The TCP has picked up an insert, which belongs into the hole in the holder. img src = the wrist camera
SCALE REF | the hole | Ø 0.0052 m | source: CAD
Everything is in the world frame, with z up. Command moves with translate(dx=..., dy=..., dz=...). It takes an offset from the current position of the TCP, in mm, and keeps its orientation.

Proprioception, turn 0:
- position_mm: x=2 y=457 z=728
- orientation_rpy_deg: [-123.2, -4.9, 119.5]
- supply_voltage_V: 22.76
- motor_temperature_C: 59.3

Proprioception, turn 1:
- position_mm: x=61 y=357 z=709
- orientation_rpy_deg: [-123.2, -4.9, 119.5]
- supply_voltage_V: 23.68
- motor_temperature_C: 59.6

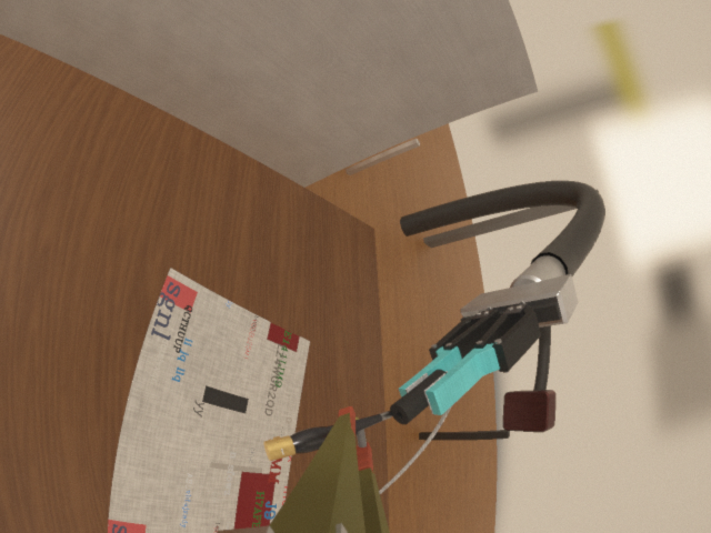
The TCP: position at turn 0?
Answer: x=2 y=457 z=728

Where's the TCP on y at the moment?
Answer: 357
